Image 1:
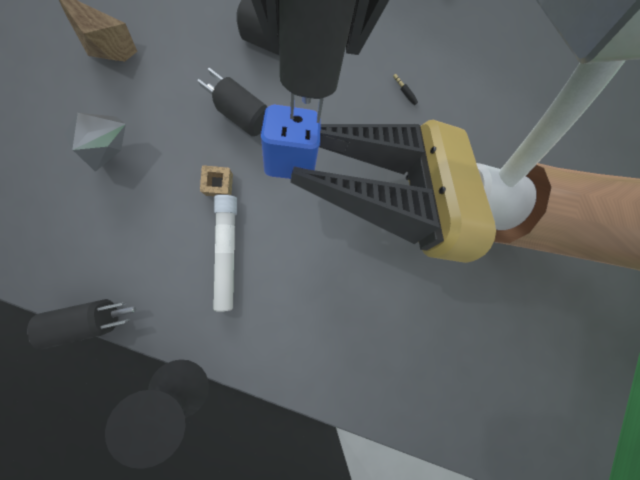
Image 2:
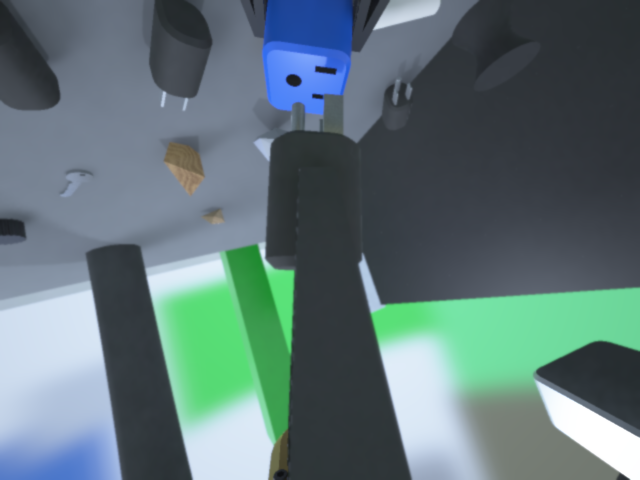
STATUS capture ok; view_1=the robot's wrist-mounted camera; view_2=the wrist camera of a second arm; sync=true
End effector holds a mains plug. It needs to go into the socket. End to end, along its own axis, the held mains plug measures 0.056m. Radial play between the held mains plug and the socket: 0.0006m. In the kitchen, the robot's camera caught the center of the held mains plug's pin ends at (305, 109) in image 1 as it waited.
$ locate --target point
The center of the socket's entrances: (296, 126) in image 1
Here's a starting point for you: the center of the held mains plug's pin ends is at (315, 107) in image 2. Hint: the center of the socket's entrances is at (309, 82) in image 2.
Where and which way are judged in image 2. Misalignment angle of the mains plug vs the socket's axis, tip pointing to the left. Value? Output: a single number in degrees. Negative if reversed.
2

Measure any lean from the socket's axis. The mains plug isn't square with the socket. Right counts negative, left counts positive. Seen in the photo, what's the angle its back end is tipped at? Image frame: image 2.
-2°

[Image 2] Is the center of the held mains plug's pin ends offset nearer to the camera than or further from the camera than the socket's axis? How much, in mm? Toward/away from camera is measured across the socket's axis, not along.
Nearer, 3.8 mm
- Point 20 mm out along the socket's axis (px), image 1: (299, 91)
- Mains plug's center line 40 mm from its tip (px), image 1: (316, 11)
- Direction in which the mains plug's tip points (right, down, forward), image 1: [-0.14, 0.39, 0.91]
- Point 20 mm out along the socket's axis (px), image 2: (306, 131)
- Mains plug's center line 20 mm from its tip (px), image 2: (314, 160)
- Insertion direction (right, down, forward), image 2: [0.05, -0.98, 0.18]
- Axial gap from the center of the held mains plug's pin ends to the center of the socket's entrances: 12.8 mm
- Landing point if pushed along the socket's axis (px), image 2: (317, 75)
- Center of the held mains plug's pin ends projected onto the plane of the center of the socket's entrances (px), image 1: (303, 130)
